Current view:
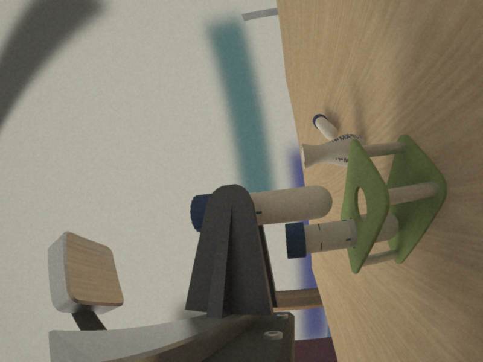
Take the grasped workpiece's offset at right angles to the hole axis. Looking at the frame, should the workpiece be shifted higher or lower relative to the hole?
Lower

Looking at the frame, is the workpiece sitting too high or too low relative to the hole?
Too high

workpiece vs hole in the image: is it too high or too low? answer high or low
high
